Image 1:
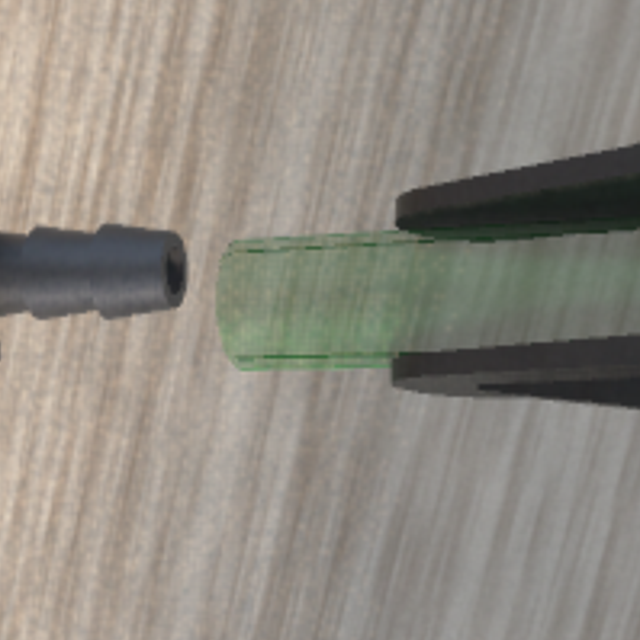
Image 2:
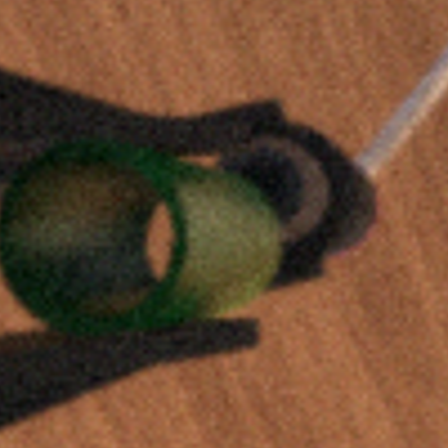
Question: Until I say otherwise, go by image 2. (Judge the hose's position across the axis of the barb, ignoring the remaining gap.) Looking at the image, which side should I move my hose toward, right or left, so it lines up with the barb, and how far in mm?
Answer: Right, 4 mm
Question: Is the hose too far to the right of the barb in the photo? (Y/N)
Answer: N
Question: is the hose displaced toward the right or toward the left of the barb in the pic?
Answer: toward the left
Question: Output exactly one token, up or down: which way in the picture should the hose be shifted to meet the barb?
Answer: up
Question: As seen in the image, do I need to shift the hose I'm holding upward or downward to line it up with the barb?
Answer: upward
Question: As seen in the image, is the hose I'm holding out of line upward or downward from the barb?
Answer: downward
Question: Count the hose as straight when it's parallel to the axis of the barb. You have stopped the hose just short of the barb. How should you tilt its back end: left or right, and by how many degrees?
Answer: Right, 3°
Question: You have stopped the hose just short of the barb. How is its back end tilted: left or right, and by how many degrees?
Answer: Left, 3°
